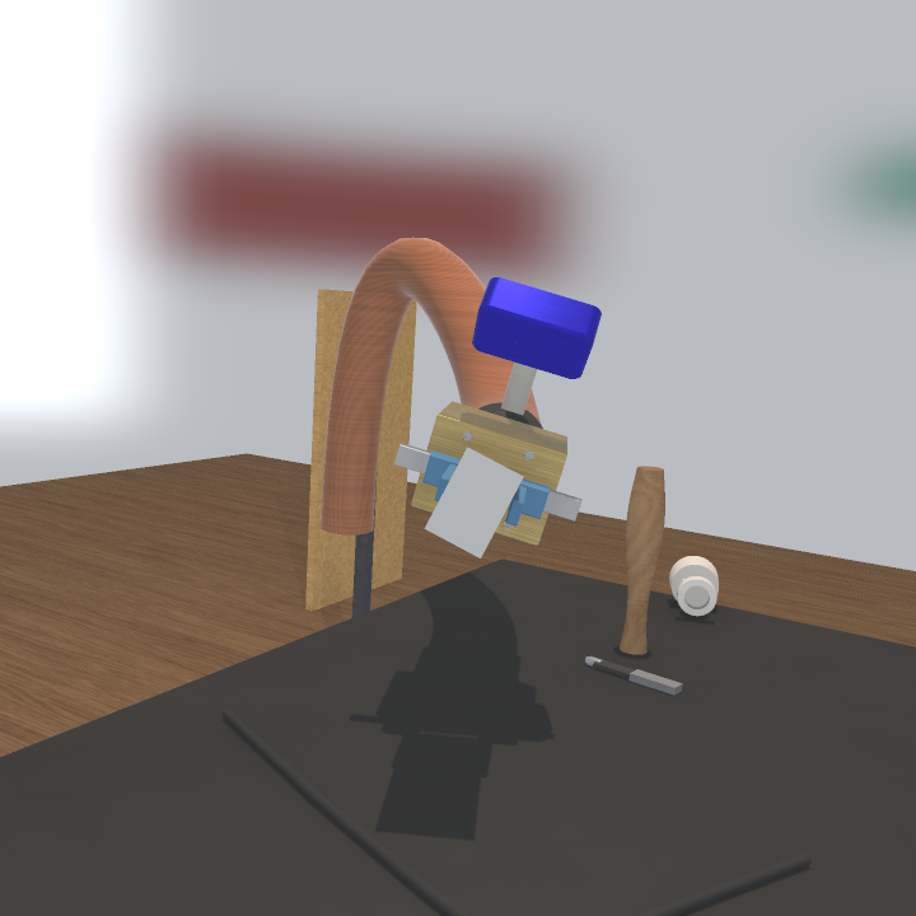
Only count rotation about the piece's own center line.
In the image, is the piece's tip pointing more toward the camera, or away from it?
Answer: Toward
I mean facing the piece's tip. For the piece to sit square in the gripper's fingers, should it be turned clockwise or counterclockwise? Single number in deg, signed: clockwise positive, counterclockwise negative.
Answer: -10
